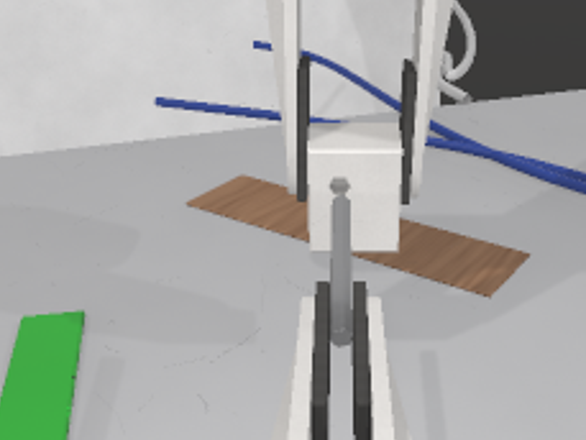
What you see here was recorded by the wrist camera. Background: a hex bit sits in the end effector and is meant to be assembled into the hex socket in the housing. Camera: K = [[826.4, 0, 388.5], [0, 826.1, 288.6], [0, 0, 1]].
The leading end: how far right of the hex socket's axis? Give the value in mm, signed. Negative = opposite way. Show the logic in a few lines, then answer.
Leading end at (340, 202), hex socket at (339, 188)
Gap along the axis ≈ 10.9 mm
Pushed straight in, it lands at (341, 179)
Its miss has a component of 1.4 px right
Scale that way ≈ 4.31 px/mm
Offset = 1.4 / 4.31 = 0.3 mm
So: 0.3
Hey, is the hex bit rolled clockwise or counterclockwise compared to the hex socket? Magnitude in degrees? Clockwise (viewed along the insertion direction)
Can't tell exactly from this view: probably between 6° clockwise and 30° counterclockwise. I'd look again from closer, or from another side.
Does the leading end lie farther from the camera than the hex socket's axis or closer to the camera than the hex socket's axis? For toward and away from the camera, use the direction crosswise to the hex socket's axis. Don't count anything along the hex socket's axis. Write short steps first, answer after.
Leading end at (340, 202), hex socket at (339, 188)
Gap along the axis ≈ 10.9 mm
Pushed straight in, it lands at (341, 179)
Its miss has a component of 8.3 px closer to the camera
Scale that way ≈ 3.85 px/mm
Offset = 8.3 / 3.85 = 2.2 mm
So: Closer
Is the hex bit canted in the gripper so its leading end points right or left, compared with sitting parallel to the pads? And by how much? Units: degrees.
0°
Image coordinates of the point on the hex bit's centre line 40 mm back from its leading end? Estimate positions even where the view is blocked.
(341, 308)
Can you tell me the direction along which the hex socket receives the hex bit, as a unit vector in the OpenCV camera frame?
[-0.05, -0.57, 0.82]
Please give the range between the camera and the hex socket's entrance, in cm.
19.5 cm
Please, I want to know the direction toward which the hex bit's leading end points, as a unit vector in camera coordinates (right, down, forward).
[-0.05, -0.57, 0.82]
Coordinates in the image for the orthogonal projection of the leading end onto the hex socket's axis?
(339, 210)
